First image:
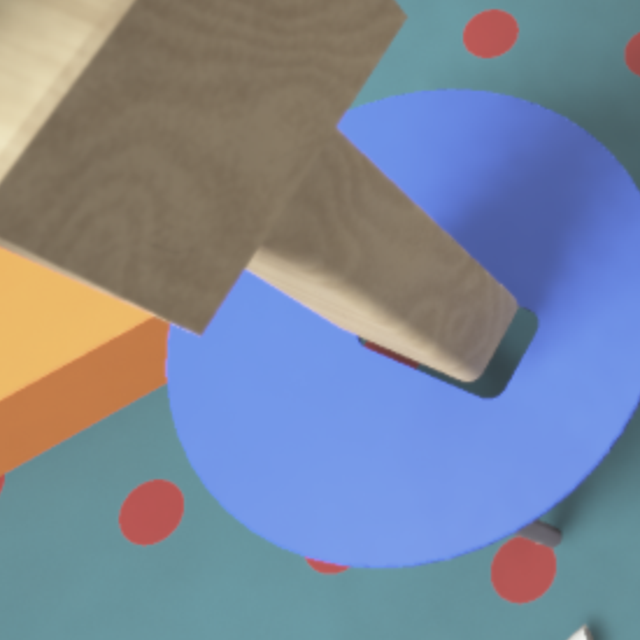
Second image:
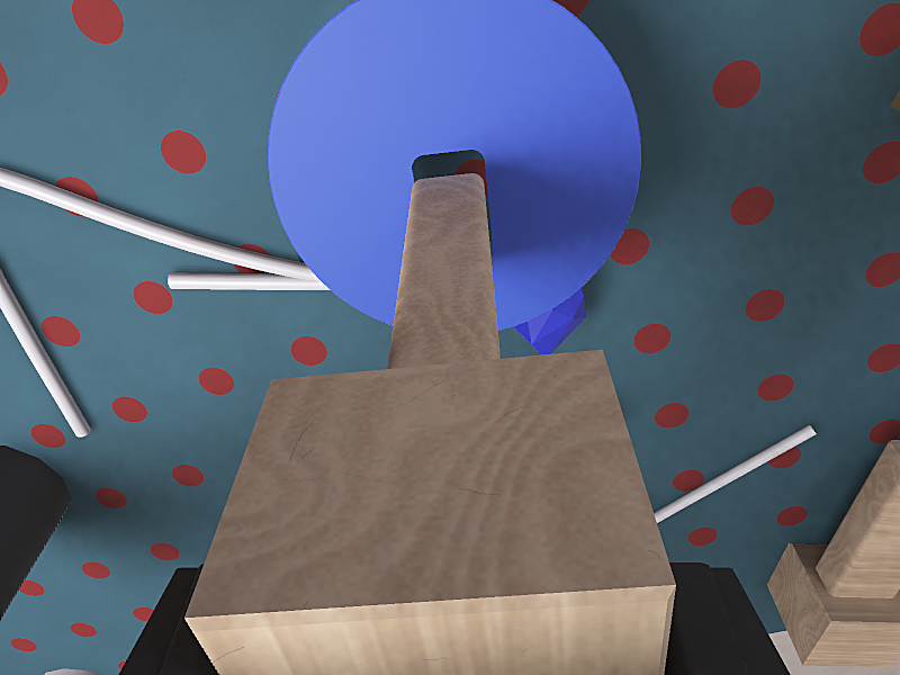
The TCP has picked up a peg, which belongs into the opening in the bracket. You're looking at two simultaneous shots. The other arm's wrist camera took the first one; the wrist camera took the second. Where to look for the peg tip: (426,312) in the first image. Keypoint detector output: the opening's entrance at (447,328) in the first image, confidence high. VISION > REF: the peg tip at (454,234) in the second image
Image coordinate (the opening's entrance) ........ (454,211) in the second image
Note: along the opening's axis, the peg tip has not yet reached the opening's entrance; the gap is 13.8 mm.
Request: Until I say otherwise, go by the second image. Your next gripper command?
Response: Move the peg 0.8 mm closer to the camera. Then push it straight in.

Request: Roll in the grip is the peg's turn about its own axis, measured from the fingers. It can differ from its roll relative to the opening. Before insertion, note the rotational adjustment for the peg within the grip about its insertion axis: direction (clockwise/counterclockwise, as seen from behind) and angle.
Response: Clockwise, 6.5°

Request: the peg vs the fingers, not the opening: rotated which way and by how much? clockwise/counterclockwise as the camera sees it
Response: counterclockwise, 6.5°
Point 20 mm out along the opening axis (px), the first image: (412,301)
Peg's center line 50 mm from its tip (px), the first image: (314,226)
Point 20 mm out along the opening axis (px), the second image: (454,241)
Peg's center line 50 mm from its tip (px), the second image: (453,330)
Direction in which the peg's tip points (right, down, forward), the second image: [0.00, -0.58, 0.81]
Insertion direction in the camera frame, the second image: [0.00, -0.58, 0.81]
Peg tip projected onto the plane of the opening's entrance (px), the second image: (454,214)
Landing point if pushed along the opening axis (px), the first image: (450,330)

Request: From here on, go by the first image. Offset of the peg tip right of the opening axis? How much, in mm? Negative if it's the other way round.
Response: +0.7

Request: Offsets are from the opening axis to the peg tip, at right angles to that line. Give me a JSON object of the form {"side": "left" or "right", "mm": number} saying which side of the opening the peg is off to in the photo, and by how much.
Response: {"side": "right", "mm": 0.7}
